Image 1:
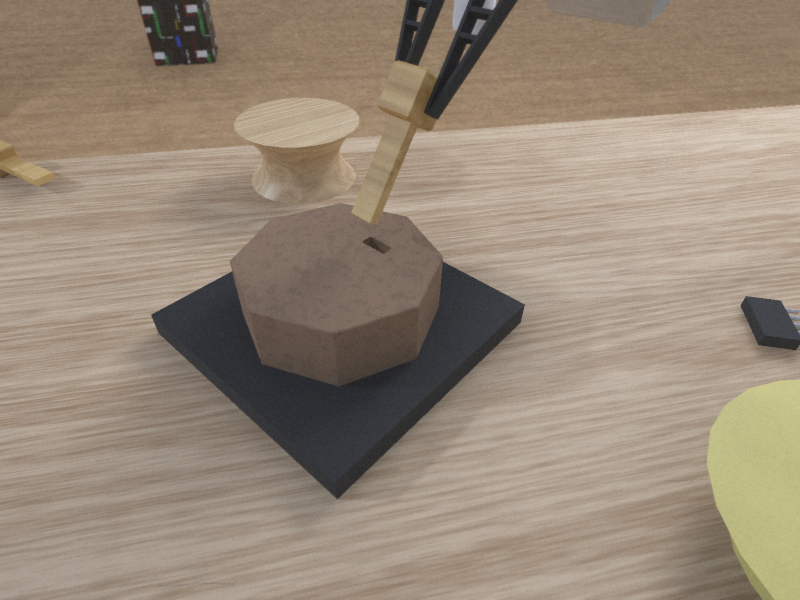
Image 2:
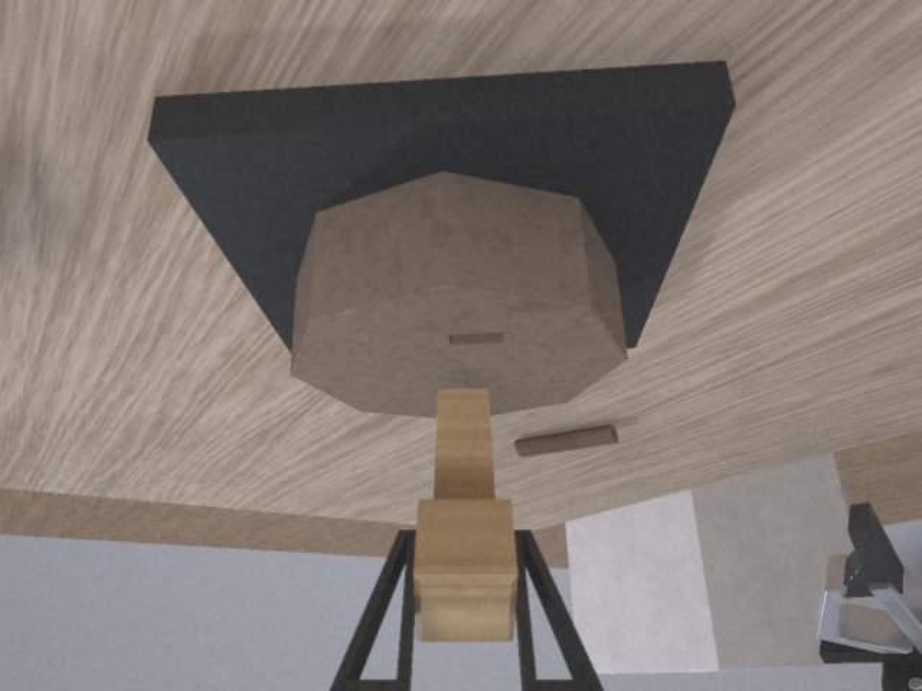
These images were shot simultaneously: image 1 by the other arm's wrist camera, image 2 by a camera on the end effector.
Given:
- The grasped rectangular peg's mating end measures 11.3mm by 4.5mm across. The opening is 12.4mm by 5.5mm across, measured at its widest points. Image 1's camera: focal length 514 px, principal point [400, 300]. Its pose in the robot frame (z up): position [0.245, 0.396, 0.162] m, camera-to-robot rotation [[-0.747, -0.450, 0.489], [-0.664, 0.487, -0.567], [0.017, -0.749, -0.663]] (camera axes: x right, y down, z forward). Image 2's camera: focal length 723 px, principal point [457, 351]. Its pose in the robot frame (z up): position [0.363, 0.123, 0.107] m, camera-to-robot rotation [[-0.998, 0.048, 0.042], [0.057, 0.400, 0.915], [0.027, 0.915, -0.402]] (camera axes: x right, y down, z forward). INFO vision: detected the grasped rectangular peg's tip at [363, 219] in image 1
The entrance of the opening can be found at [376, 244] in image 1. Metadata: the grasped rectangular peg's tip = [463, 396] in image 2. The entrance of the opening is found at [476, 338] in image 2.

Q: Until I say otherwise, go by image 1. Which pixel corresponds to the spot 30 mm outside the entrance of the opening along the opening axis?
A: [375, 178]

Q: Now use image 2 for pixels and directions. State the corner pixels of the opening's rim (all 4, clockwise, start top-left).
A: [448, 334], [503, 332], [503, 342], [449, 344]

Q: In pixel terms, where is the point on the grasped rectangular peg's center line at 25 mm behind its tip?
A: [464, 471]

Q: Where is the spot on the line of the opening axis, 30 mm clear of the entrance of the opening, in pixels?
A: [481, 468]

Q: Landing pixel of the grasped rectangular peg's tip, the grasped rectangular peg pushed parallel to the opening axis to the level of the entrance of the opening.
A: [461, 345]

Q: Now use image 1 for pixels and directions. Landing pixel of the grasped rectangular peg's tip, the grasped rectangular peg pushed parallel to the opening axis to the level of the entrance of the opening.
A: [364, 245]

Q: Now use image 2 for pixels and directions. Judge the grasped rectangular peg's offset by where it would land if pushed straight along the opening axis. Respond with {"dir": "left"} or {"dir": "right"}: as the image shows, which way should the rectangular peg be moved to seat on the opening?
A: {"dir": "right"}

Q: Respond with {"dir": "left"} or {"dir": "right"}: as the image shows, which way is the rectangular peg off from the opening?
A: {"dir": "left"}

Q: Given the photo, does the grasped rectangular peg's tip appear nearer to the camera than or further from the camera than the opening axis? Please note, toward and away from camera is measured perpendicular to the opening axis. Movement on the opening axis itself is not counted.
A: Further

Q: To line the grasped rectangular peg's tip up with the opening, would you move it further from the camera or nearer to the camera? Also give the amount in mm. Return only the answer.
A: 3.6 mm nearer

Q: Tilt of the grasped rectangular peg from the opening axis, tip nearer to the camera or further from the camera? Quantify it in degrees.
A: 34° further

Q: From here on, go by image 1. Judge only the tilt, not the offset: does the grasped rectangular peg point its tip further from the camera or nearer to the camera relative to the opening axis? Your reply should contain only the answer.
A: Nearer

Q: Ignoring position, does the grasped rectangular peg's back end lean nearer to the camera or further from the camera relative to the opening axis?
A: Further
